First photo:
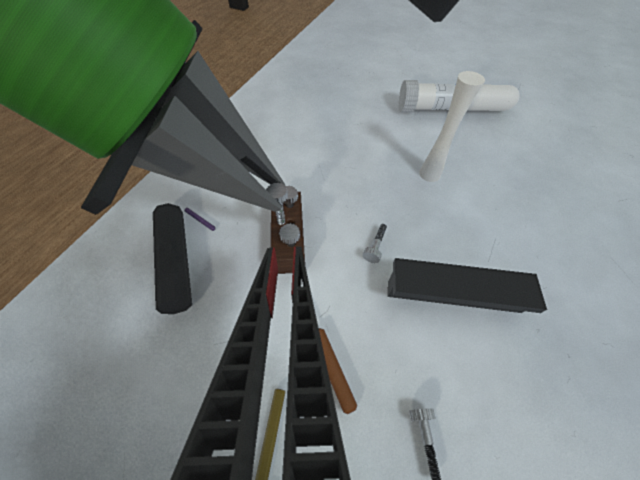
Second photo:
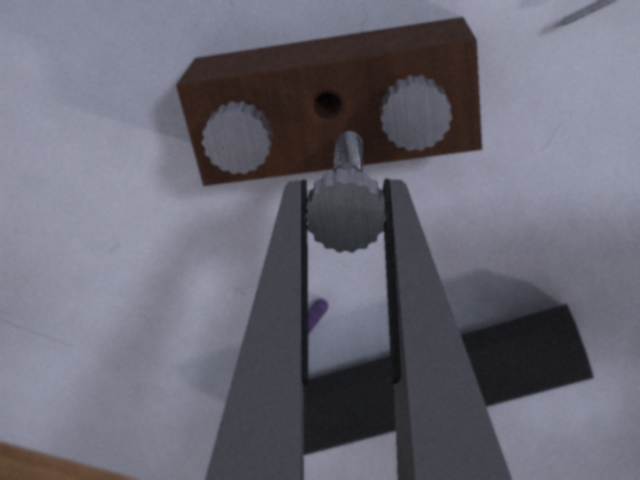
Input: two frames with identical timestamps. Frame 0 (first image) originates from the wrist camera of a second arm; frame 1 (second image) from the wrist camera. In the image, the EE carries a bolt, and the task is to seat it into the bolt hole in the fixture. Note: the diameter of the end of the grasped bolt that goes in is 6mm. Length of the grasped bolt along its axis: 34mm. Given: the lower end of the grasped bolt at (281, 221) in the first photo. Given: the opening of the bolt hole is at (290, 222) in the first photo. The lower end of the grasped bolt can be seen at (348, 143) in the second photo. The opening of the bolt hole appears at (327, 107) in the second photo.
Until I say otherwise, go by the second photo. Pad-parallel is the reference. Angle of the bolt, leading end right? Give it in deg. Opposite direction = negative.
4

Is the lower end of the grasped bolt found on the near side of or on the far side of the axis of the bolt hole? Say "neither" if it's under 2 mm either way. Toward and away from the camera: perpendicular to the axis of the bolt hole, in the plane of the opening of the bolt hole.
far side

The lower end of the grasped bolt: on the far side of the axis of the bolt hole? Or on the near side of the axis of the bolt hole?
far side

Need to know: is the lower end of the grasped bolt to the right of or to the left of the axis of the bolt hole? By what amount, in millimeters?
5 mm right

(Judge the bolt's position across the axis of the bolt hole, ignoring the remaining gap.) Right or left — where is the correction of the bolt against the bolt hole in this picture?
Left
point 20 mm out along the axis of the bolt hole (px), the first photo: (288, 206)
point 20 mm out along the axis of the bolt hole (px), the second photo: (323, 141)
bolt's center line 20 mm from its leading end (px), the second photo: (347, 182)
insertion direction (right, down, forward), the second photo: [0.04, -0.50, 0.86]
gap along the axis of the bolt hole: 7 mm
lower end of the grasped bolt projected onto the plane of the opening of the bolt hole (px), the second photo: (349, 131)
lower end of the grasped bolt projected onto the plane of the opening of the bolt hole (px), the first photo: (282, 227)
